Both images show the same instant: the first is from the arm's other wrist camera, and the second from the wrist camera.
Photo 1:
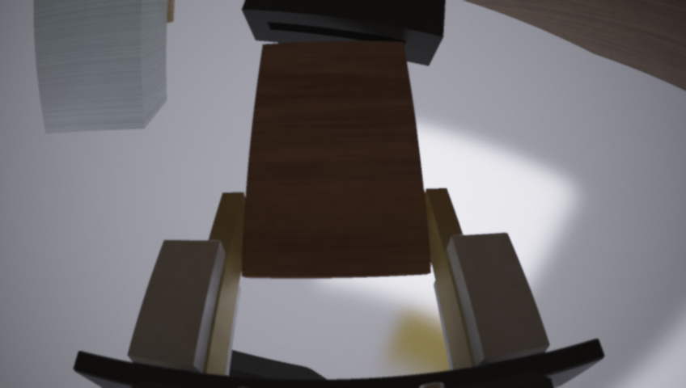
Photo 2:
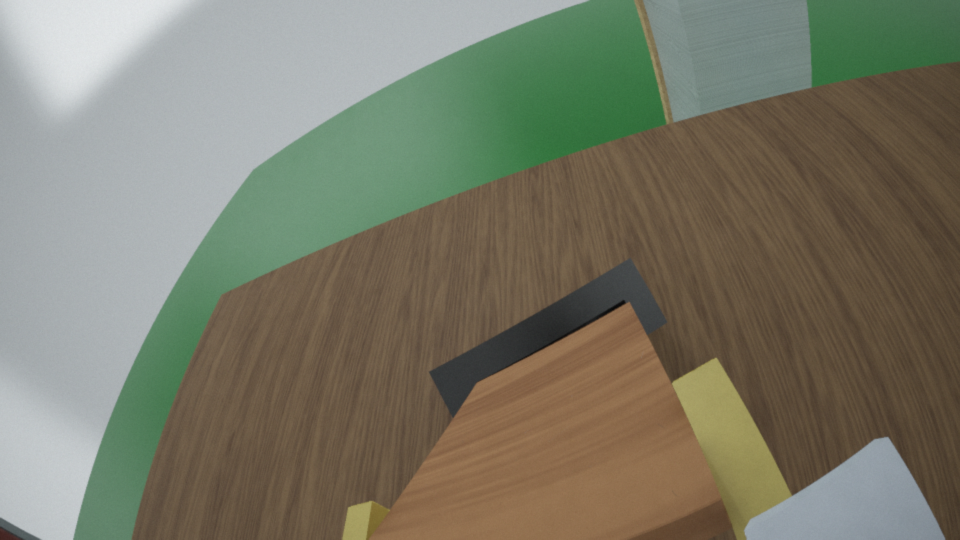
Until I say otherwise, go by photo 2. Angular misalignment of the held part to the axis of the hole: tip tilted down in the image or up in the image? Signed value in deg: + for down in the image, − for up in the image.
-16.8

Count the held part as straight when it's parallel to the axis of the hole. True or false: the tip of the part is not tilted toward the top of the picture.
False

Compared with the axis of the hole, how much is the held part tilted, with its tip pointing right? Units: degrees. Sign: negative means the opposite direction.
3.7

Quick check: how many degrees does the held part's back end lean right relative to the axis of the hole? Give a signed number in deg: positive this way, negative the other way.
-3.7

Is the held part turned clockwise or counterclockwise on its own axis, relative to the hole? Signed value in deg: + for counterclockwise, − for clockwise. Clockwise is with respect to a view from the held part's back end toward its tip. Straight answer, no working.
0.0
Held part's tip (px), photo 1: (333, 45)
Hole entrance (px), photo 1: (335, 32)
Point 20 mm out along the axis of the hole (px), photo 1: (326, 72)
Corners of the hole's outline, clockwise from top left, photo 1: (267, 21), (406, 40), (403, 48), (269, 29)
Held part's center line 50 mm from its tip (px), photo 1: (334, 148)
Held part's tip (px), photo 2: (554, 352)
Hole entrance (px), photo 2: (554, 350)
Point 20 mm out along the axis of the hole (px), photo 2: (554, 353)
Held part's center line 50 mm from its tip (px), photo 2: (537, 426)
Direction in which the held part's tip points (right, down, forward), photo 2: [0.26, -0.14, 0.96]
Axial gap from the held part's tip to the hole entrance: 6.6 mm
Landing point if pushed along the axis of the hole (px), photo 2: (554, 351)
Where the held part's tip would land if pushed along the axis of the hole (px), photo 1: (335, 32)

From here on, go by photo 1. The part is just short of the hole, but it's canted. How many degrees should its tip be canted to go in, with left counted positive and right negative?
-9.3°

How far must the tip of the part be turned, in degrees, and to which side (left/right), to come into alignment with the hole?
9.3 degrees, right
